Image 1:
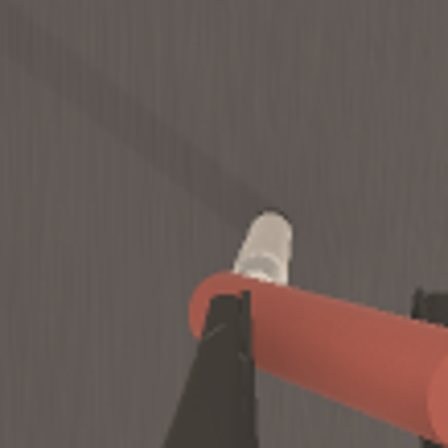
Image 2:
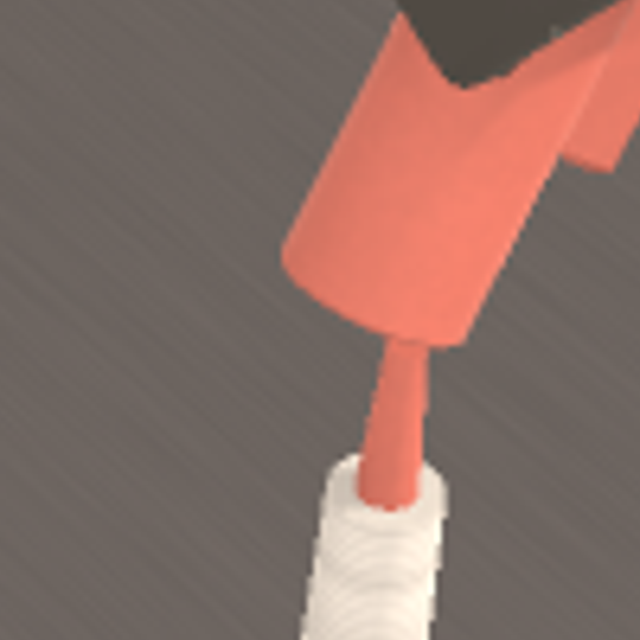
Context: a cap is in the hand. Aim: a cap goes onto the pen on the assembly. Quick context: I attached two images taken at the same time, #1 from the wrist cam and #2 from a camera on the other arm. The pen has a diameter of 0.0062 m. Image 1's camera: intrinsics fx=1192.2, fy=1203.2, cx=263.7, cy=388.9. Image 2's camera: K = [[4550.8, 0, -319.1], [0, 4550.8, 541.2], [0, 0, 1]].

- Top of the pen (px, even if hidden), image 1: (252, 305)
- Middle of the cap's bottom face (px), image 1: (224, 311)
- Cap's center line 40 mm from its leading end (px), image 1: (418, 376)
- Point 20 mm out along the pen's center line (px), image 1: (243, 337)
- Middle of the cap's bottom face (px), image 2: (369, 300)
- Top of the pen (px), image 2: (407, 344)
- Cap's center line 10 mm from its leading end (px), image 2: (467, 105)
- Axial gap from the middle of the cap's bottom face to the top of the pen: 4.1 mm
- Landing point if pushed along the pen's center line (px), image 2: (359, 369)
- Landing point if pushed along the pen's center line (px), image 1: (226, 306)

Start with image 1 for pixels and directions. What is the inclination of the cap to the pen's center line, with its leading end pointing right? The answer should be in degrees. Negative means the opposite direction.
-28

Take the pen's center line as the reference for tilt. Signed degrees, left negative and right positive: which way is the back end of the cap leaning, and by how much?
+28°

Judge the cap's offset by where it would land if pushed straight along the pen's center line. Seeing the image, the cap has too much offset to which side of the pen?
The left

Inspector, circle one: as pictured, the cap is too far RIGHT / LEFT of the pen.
Left
